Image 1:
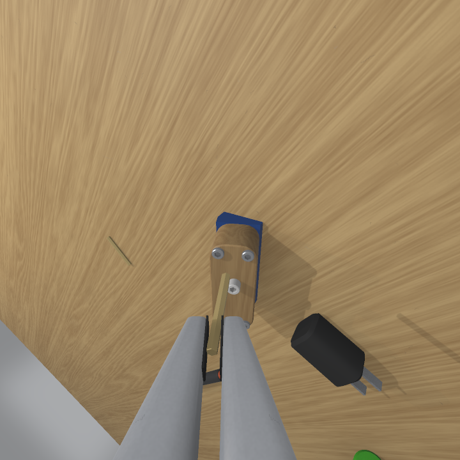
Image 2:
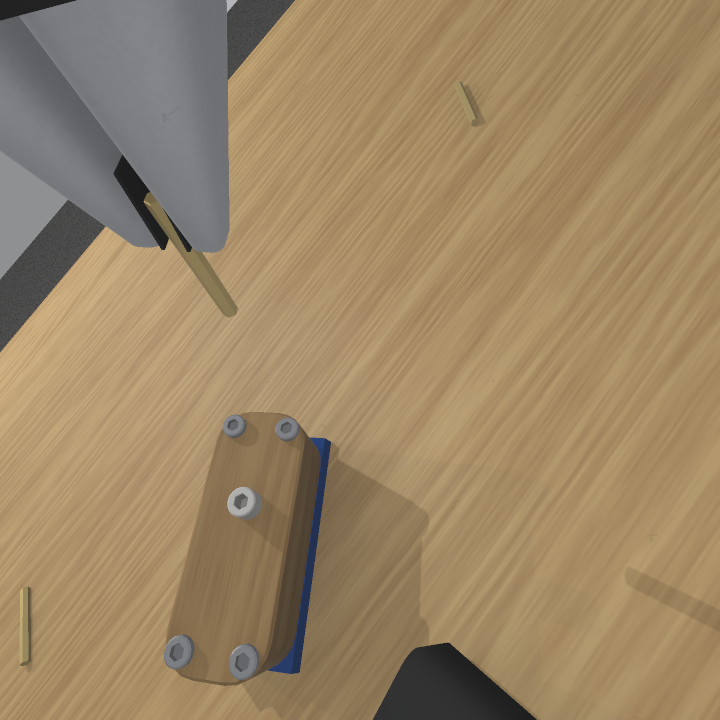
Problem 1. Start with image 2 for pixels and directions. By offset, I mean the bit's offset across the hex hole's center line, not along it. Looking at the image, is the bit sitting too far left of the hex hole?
No
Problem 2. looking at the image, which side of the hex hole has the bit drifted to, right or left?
right
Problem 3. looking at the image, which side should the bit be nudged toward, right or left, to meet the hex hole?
left
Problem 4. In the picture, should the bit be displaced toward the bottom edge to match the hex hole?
Yes
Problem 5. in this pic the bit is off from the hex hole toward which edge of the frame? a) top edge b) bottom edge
a
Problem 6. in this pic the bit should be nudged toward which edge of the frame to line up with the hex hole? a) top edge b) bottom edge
b
